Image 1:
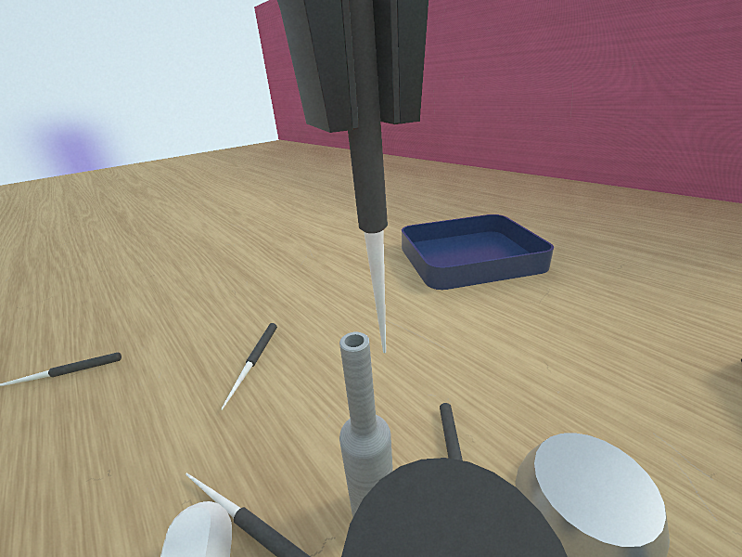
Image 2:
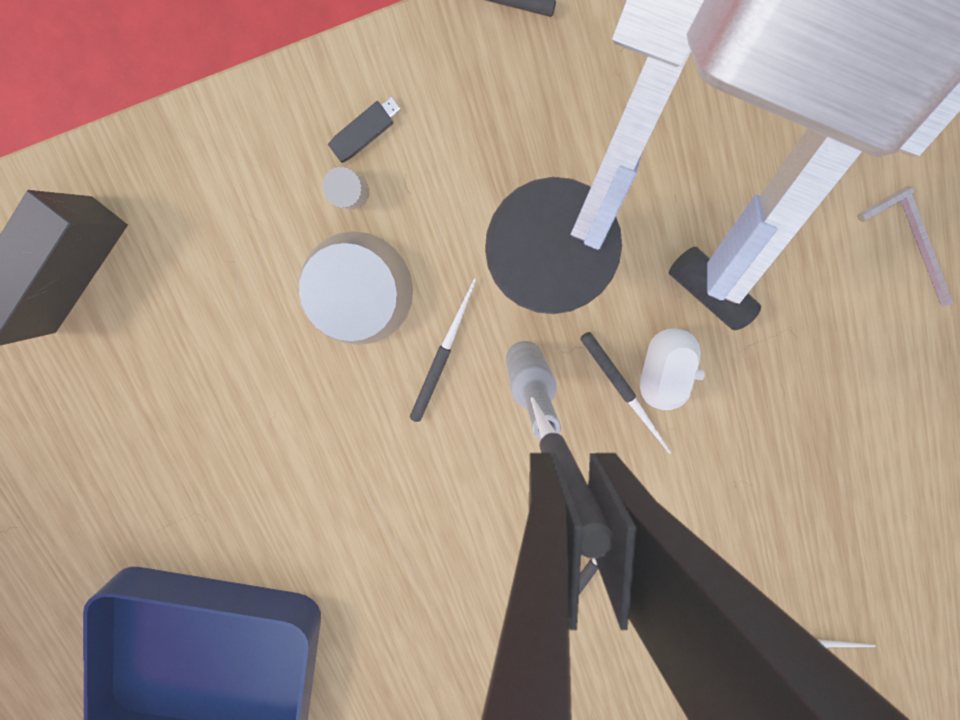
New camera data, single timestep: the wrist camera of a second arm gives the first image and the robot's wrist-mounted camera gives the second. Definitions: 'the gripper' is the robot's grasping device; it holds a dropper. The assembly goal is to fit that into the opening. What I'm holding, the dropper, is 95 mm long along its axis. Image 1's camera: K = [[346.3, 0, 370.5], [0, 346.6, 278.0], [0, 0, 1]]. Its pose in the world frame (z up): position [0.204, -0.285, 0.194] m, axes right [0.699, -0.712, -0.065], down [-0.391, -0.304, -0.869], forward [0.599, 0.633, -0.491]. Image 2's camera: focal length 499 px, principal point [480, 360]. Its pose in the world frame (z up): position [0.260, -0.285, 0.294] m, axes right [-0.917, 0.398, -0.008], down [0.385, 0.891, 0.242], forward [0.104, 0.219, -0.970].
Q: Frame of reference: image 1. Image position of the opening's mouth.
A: [354, 340]
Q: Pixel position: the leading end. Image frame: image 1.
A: [384, 352]
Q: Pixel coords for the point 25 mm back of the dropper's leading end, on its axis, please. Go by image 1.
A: [378, 289]
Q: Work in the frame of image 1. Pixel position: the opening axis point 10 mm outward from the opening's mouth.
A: [351, 318]
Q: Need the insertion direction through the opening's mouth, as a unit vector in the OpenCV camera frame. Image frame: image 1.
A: [0.07, 0.87, 0.49]
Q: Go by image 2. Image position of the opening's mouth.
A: [547, 428]
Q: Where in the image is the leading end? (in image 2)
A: [532, 398]
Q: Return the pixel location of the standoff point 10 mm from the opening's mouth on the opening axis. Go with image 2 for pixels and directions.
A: [550, 438]
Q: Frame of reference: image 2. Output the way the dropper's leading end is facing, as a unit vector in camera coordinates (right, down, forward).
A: [-0.03, -0.22, 0.98]
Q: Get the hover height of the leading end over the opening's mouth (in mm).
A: 3
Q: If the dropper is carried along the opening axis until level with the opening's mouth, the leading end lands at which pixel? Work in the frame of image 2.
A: [531, 396]
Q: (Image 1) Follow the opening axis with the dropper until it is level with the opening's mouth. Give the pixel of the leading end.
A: [385, 357]
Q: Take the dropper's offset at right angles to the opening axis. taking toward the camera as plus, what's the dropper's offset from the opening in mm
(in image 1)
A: +10 mm
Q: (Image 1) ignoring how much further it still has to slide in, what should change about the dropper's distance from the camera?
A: make it farther
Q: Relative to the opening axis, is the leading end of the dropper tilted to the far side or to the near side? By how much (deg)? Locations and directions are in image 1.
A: 2° to the far side
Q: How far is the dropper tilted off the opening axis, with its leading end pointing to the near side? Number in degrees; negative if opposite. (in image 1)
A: -2
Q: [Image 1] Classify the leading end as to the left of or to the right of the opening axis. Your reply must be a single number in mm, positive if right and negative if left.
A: 10
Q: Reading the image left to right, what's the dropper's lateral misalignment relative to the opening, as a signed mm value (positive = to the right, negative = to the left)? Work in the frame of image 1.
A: +10 mm
